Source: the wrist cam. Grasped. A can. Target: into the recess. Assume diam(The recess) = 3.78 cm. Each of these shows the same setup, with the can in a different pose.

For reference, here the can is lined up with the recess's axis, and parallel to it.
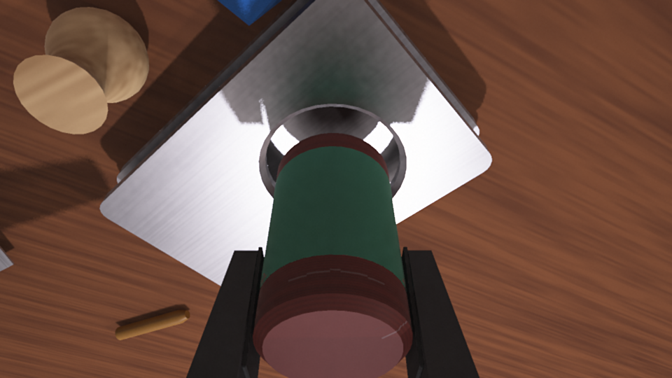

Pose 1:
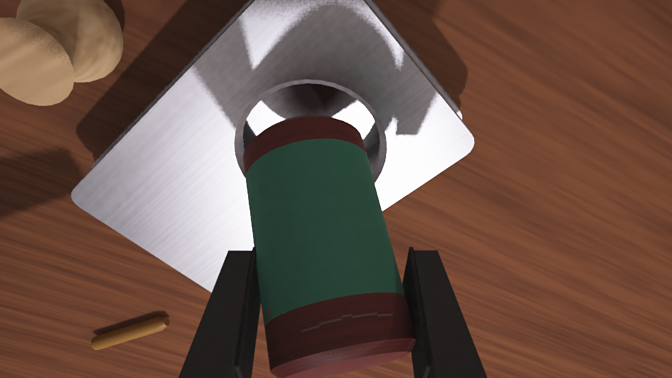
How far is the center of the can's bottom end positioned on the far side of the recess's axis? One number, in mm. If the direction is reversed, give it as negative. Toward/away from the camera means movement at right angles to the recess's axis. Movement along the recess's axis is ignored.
-5
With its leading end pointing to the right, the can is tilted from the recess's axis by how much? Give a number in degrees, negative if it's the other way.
-14
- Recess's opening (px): (310, 152)

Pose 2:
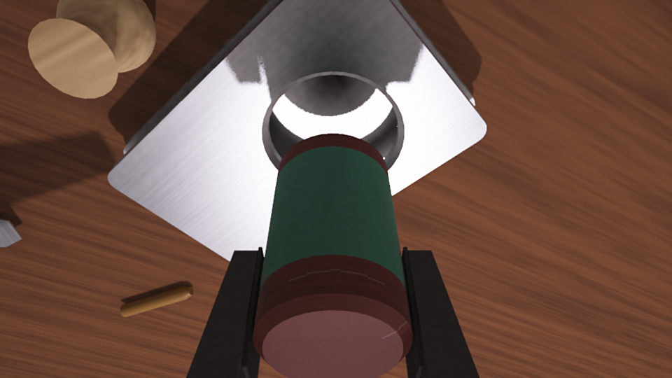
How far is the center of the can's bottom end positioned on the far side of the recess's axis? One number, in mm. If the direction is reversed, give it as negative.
4
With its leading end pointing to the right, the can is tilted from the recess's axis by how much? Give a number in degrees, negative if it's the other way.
0
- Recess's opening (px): (333, 138)

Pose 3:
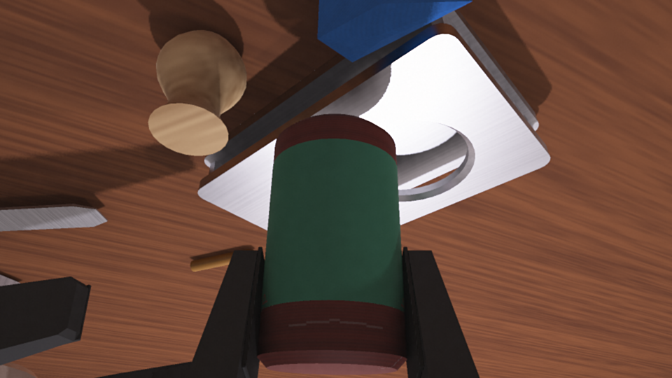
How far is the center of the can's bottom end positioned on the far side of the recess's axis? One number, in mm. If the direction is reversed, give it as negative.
-29
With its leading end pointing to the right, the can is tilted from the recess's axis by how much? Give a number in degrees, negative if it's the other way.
2
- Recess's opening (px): (407, 166)

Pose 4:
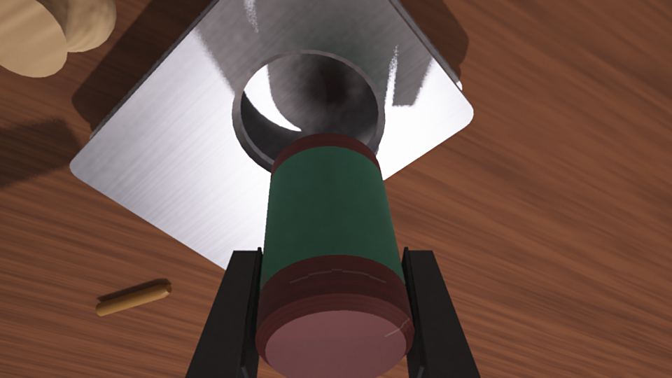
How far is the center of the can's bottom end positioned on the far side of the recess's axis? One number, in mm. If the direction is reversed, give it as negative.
12
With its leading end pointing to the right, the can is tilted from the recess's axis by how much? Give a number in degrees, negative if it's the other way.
-3
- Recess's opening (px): (308, 123)

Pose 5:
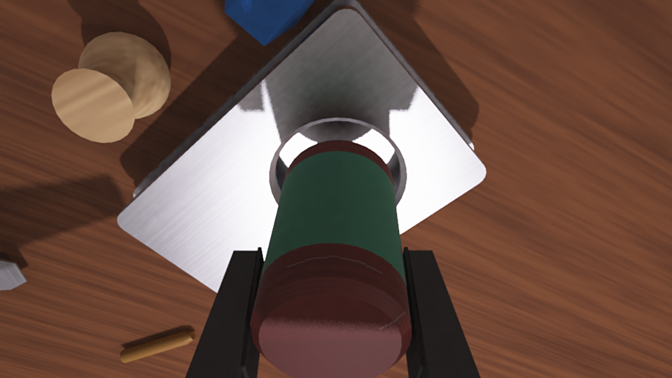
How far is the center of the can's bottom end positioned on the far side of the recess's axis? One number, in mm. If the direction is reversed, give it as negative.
-4
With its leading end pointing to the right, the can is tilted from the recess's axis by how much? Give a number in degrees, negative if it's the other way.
2
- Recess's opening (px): (337, 181)

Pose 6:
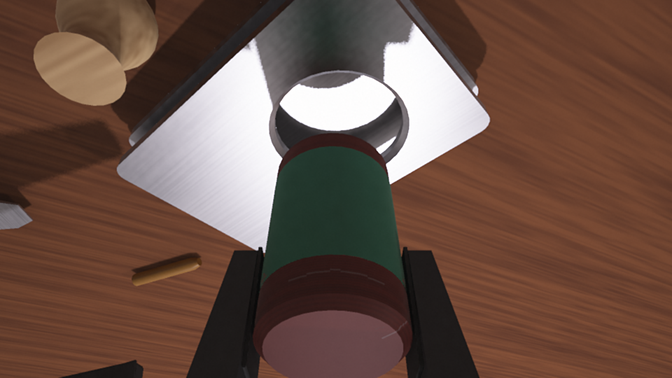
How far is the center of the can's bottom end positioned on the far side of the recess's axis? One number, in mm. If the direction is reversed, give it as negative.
2
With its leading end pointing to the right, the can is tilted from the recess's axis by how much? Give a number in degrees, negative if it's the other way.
1
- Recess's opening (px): (339, 131)

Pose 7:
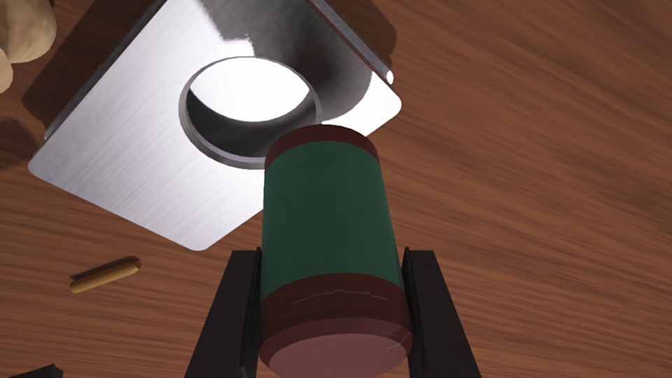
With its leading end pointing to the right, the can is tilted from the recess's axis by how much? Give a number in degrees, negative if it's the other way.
0
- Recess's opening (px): (251, 119)
